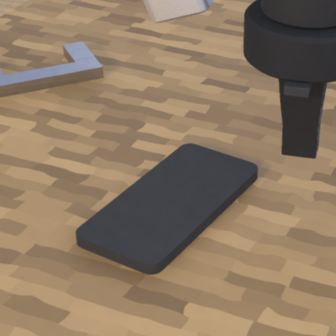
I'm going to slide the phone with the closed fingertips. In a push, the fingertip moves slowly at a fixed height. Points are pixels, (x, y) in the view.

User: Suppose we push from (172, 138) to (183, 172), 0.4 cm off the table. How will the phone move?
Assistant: It slides, and turns clockwise by about 20° (seen from above).
